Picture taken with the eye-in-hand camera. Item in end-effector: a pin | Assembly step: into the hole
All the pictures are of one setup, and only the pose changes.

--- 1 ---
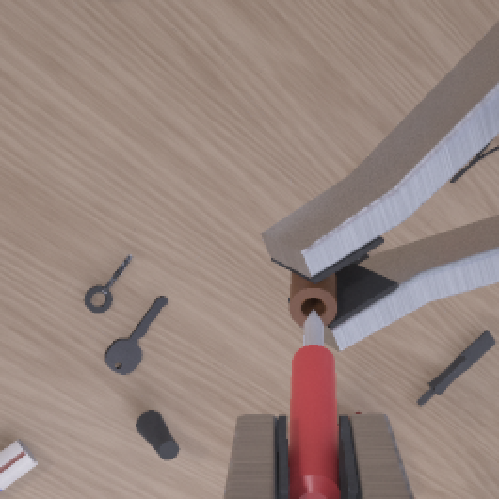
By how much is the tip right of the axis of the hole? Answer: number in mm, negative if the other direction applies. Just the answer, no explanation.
+0.1
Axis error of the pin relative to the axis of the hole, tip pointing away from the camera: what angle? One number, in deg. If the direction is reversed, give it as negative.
0
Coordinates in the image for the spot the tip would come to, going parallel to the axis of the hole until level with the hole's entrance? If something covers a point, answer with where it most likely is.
[313, 299]

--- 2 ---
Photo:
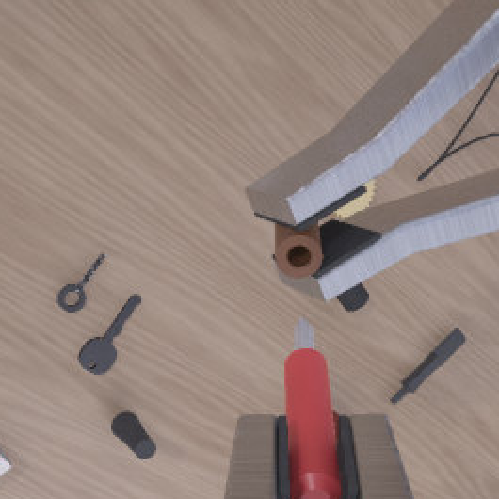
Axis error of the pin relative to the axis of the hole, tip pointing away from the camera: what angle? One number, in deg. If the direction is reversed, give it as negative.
0
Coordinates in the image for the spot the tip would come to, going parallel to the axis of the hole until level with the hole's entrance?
[300, 290]

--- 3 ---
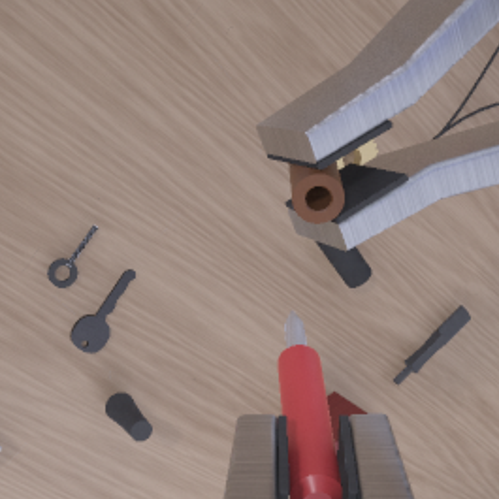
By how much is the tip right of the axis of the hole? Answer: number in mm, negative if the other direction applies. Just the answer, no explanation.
-8.7
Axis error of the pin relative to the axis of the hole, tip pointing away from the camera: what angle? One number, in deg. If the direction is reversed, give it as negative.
-1
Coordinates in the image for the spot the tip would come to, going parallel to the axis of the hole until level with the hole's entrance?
[291, 307]
